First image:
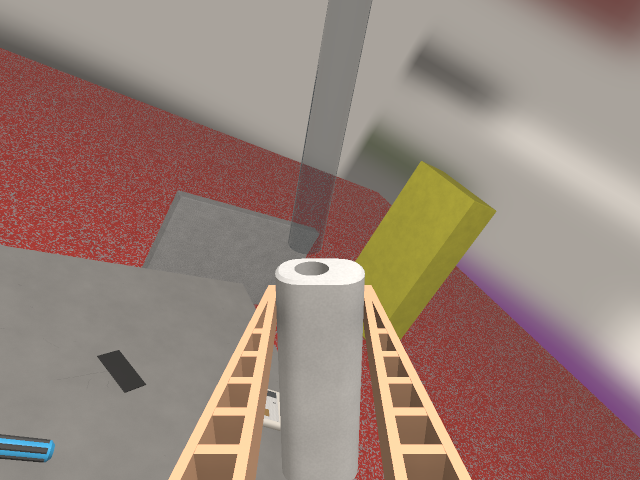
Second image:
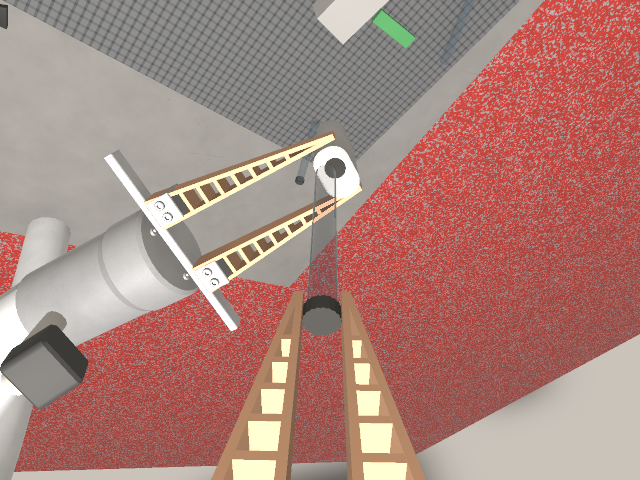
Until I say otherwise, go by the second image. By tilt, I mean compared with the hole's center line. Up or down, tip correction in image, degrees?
Down 12°

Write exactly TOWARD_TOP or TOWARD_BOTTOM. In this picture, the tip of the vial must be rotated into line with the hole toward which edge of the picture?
TOWARD_BOTTOM

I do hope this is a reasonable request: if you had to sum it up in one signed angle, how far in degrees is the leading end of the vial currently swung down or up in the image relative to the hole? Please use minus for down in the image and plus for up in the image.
+12°

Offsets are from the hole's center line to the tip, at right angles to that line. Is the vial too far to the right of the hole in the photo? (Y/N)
N
